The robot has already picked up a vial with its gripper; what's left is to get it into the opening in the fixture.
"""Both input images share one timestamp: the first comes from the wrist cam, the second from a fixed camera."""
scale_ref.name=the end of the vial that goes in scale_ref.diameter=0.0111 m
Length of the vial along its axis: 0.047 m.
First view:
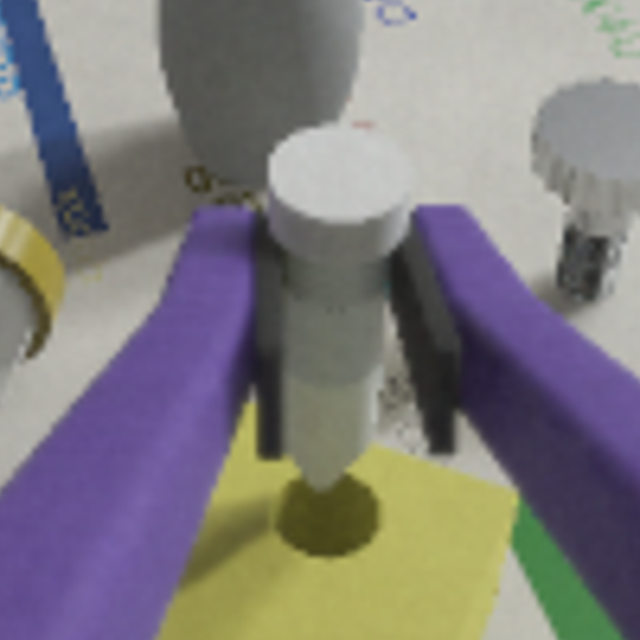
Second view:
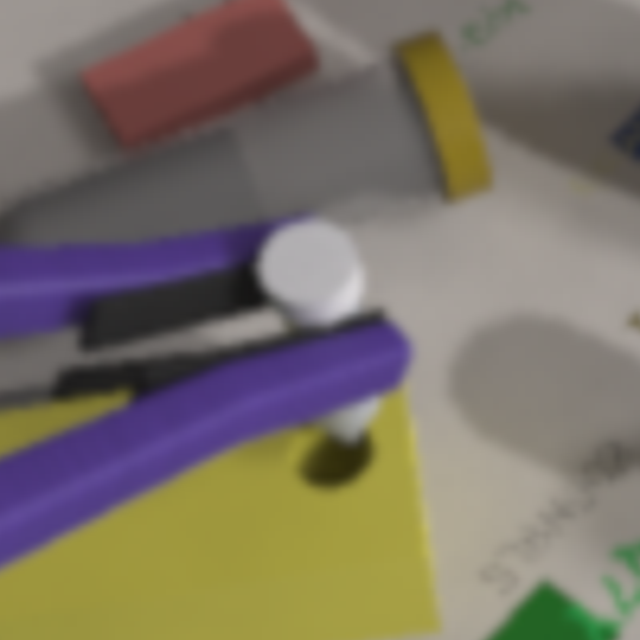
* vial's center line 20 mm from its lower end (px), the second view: (333,363)
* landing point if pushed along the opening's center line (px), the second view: (350,437)
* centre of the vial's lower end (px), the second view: (349,432)
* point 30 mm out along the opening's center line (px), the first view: (336,332)
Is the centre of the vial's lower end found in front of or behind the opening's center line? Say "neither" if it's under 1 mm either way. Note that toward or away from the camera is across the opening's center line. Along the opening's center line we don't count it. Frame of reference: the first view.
behind
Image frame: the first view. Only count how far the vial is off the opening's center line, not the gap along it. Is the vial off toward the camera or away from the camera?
away from the camera
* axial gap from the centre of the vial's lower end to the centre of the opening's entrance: 1.4 mm
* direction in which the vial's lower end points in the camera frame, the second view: [0.05, 0.55, 0.84]
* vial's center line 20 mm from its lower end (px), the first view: (328,365)
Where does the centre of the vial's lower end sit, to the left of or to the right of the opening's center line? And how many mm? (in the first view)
0.9 mm left
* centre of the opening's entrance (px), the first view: (327,513)
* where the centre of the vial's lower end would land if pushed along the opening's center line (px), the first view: (320,488)
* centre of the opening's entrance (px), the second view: (331,452)
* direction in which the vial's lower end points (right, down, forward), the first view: [-0.04, 0.71, 0.70]
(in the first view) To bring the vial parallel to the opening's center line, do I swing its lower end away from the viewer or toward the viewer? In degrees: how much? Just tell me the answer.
1° toward
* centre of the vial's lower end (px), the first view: (321,480)
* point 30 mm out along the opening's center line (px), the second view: (307,345)
